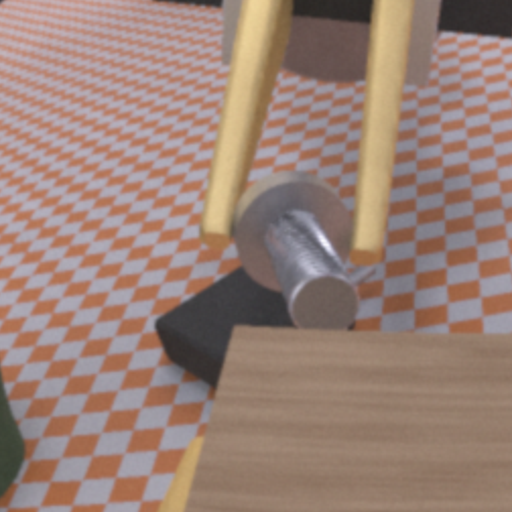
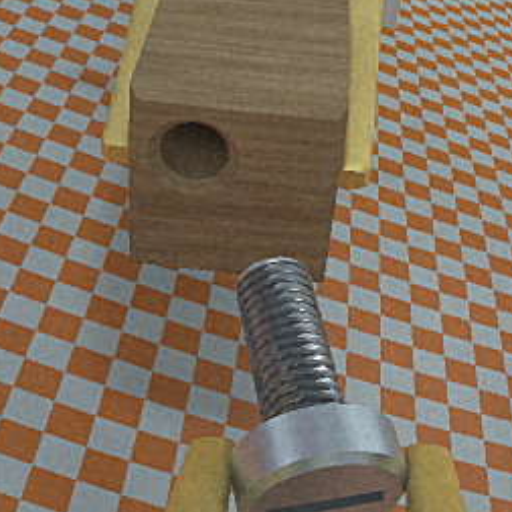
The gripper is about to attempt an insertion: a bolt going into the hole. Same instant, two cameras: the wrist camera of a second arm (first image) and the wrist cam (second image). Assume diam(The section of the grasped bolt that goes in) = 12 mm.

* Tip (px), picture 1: (325, 306)
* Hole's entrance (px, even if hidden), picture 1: (428, 403)
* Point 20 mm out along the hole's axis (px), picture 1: (425, 328)
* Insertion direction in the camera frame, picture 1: [-0.05, 0.26, -0.96]
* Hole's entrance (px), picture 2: (192, 158)
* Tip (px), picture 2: (272, 281)
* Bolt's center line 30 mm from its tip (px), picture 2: (311, 444)
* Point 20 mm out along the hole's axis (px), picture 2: (176, 230)
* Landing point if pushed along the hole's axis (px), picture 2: (282, 173)
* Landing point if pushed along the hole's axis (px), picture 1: (312, 406)
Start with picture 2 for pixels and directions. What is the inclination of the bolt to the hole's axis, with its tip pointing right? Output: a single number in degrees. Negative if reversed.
-14.5
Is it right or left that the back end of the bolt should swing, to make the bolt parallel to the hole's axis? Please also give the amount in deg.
Left, 14.5°
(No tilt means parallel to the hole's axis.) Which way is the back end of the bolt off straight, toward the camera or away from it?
Away from the camera, by 4.5°.
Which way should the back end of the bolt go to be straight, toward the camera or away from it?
Toward the camera, by 4.5°.
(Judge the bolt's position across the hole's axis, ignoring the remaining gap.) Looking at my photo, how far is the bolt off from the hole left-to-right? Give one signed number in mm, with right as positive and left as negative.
+16.0 mm
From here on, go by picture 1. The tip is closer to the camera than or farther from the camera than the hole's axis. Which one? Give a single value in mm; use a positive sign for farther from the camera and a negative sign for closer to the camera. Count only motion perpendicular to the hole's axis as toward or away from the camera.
1.4
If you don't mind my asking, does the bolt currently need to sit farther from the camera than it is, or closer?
closer
